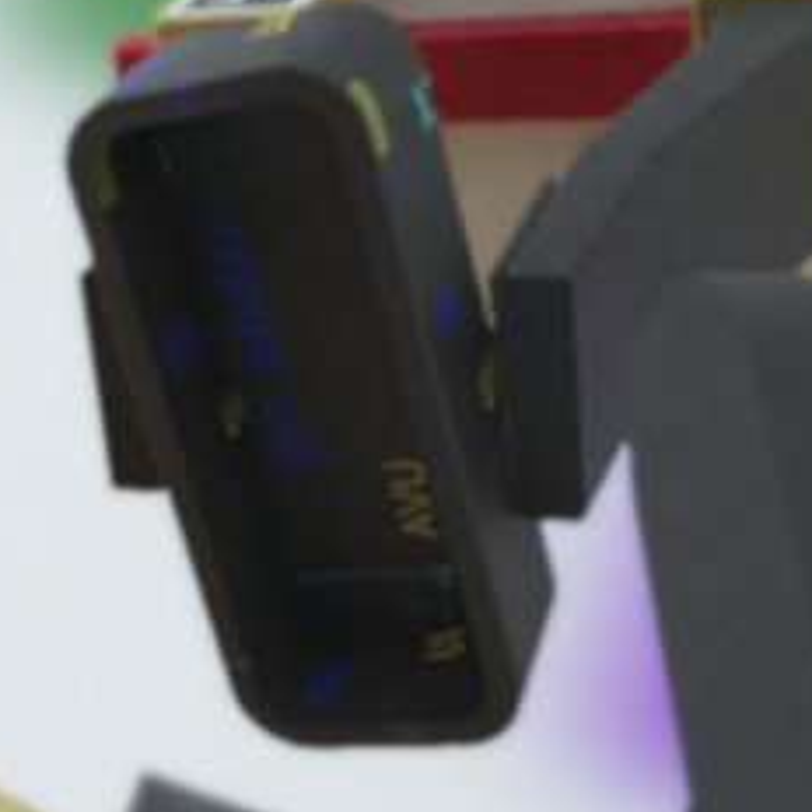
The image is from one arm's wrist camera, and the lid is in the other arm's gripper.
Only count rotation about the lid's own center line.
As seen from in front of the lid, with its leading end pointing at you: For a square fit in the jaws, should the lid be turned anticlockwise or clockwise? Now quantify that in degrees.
9° clockwise

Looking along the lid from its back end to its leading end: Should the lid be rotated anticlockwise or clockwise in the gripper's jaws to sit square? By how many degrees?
9° anticlockwise
